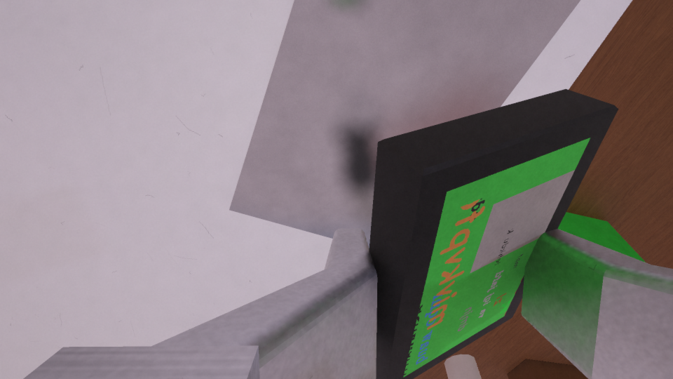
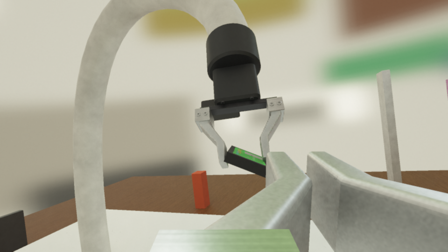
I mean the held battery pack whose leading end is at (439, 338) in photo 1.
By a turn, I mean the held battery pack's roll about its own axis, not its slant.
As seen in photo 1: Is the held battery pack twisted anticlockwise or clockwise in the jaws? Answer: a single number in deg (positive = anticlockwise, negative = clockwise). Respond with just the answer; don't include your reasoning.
28
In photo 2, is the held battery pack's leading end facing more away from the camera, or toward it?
toward
